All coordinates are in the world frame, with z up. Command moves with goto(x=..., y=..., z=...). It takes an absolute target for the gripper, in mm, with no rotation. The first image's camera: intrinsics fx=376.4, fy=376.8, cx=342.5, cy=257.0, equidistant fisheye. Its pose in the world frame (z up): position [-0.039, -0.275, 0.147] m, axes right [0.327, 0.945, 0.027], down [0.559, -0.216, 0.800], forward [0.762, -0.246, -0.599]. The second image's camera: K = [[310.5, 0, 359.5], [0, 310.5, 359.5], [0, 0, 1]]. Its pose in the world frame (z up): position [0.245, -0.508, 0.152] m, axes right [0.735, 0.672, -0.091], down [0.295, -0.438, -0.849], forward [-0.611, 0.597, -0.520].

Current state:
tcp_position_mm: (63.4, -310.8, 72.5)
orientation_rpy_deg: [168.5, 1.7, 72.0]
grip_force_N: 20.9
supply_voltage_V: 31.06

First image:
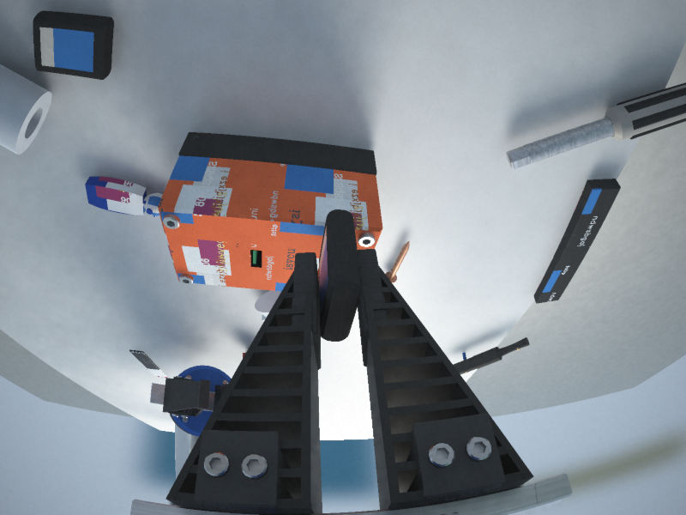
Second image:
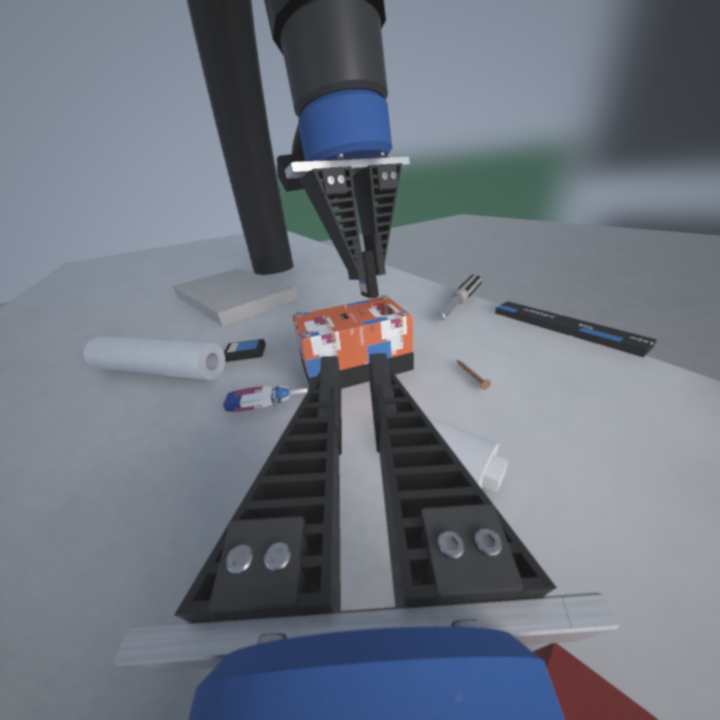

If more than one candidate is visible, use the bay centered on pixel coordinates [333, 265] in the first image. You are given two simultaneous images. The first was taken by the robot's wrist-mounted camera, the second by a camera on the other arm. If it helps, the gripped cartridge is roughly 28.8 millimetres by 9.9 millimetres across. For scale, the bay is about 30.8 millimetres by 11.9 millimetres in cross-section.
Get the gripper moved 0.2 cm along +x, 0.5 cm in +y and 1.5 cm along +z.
goto(x=65.4, y=-305.8, z=87.5)
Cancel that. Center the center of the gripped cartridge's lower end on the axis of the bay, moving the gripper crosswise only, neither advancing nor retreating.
goto(x=84.5, y=-319.4, z=72.5)
